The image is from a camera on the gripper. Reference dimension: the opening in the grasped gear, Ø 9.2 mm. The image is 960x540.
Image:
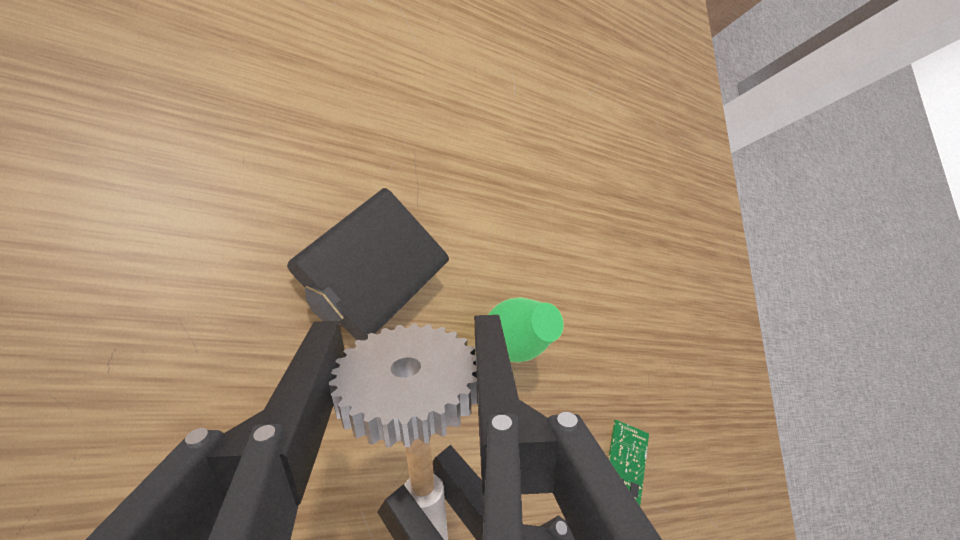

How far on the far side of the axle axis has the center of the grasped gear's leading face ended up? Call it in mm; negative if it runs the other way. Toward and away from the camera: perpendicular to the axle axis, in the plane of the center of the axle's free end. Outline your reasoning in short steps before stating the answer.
Leading end at (408, 388), axle at (417, 442)
Gap along the axis ≈ 29.7 mm
Pushed straight on, it lands at (416, 454)
Its miss has a component of 11.6 px nearer to the camera
Scale that way ≈ 2.29 px/mm
Offset = 11.6 / 2.29 = 5.1 mm
So: -5.1
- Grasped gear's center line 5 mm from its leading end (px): (406, 376)
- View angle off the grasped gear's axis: 48°
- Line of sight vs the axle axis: 42°
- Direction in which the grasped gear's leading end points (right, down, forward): [0.02, 0.88, 0.48]
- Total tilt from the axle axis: 1°
